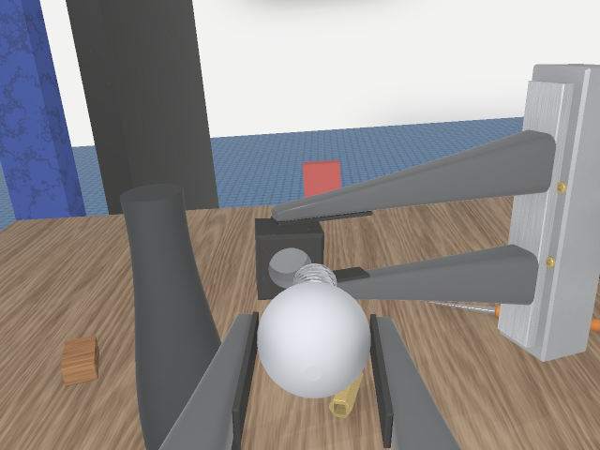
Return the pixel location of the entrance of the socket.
(290, 268)

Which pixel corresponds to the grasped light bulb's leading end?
(314, 282)

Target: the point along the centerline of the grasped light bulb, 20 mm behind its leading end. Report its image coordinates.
(314, 315)

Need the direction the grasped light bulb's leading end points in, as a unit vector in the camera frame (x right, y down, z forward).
[0.03, -0.37, 0.93]

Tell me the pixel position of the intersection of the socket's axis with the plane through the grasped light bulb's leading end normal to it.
(296, 294)

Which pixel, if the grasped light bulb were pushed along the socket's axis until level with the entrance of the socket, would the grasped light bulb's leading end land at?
(306, 257)

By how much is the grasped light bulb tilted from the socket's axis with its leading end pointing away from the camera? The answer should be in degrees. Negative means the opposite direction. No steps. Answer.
-2

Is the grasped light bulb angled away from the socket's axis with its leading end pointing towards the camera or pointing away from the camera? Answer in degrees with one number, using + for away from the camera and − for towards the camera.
-2

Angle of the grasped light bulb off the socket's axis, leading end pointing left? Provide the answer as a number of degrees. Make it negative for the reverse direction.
-9

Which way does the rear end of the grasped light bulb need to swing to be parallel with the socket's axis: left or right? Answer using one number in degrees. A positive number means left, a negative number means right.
-9

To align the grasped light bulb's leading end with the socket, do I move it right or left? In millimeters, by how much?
left, 6 mm

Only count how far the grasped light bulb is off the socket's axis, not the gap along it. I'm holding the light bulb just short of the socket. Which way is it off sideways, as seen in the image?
Right.

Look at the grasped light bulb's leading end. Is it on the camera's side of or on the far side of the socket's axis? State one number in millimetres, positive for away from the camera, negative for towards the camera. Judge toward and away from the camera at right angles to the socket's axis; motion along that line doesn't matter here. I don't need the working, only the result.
-2

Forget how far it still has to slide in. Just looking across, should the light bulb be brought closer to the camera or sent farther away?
farther away
